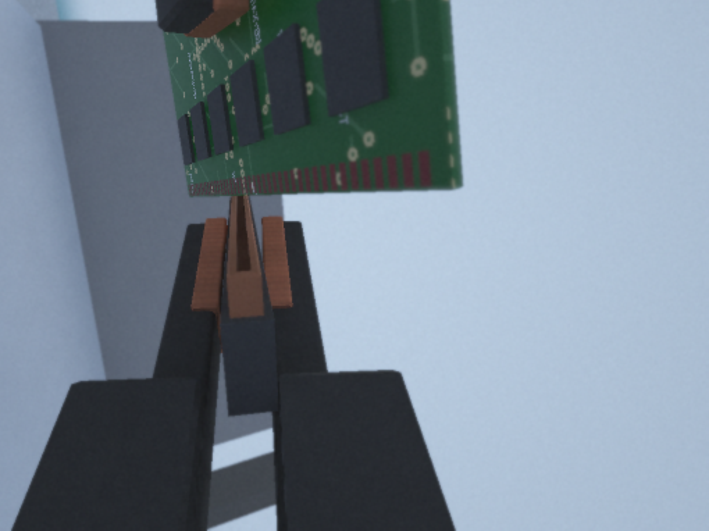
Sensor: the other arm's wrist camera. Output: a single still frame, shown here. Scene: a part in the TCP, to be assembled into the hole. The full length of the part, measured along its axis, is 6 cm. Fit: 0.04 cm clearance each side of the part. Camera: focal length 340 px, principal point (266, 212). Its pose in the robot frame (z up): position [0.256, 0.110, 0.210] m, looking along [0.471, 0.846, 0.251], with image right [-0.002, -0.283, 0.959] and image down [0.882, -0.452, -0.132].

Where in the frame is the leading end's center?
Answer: (251, 195)
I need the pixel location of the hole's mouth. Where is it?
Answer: (240, 205)
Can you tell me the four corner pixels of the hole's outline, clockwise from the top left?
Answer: (235, 181), (241, 180), (250, 266), (236, 267)
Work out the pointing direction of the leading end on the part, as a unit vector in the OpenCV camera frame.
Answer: [0.13, 0.99, 0.11]
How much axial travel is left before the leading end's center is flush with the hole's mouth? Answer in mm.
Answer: 7.5 mm
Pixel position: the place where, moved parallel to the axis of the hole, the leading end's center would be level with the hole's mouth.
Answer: (253, 229)
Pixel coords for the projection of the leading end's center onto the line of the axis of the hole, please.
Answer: (238, 178)
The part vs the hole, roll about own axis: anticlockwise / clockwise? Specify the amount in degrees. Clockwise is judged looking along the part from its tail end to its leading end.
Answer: 24° anticlockwise
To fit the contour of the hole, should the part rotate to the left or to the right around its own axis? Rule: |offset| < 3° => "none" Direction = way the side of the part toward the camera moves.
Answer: left
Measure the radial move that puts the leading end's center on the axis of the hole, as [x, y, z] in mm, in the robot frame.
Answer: [5.7, 23.0, 2.0]
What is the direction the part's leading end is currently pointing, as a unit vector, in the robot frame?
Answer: [0.92, -0.39, 0.02]
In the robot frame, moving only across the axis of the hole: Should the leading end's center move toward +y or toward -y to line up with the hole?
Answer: +y
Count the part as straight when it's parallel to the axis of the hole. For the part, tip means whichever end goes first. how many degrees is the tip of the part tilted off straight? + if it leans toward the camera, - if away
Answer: +9°
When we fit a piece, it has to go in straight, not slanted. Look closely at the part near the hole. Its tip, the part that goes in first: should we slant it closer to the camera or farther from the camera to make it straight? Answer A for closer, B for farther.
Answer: B
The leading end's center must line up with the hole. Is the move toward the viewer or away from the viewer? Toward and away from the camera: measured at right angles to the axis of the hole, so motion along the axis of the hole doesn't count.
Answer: away
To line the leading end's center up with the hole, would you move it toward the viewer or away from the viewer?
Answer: away
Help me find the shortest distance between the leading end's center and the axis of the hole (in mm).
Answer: 23.8
